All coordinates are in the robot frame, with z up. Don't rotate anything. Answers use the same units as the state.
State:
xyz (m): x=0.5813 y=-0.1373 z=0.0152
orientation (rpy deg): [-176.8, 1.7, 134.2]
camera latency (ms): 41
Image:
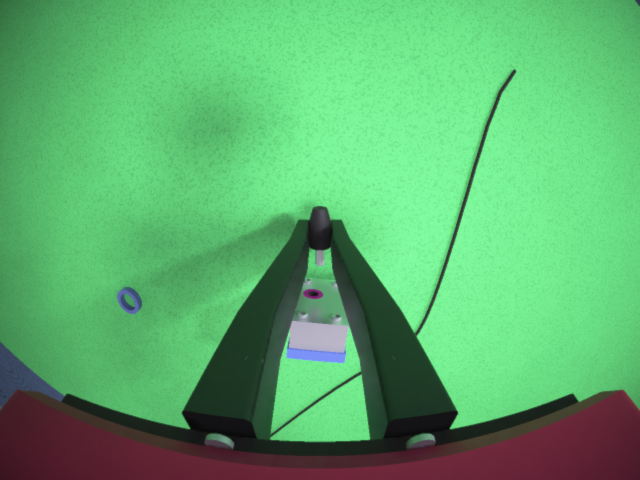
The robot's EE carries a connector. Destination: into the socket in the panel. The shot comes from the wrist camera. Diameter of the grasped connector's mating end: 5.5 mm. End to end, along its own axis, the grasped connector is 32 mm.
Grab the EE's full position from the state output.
x=0.5813 y=-0.1373 z=0.0152
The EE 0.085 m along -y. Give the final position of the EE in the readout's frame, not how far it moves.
x=0.5813 y=-0.2223 z=0.0152
